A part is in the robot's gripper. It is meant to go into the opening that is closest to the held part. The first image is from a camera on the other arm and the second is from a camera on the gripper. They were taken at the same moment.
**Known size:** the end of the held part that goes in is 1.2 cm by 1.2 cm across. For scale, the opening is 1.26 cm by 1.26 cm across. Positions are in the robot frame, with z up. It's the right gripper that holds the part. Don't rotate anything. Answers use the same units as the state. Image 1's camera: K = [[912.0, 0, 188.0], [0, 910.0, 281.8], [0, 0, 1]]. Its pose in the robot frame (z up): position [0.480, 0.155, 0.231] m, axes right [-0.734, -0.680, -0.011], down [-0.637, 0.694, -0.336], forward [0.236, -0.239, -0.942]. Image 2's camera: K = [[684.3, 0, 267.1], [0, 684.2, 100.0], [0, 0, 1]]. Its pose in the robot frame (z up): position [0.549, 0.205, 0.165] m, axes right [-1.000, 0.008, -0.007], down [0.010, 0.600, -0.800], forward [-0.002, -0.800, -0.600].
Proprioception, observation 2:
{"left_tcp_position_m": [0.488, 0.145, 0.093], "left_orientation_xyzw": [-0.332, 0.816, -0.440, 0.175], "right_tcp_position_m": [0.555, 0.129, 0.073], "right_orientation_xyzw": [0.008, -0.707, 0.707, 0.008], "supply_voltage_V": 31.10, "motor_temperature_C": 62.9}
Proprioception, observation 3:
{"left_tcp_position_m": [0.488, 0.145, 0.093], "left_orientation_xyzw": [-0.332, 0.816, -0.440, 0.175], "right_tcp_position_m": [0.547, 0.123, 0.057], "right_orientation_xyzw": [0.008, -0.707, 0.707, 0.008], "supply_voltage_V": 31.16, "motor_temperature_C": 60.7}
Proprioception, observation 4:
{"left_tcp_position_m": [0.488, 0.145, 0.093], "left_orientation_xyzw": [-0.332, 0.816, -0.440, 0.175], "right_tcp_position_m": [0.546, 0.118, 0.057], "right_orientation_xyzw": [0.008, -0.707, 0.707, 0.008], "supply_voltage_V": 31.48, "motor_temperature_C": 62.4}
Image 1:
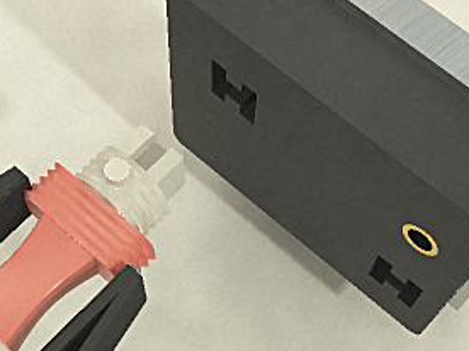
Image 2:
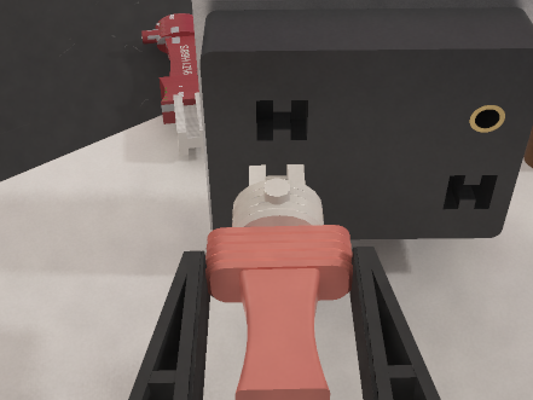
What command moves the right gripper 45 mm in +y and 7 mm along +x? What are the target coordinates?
[0.553, 0.163, 0.057]
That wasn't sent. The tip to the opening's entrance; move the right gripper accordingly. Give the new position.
[0.544, 0.098, 0.059]
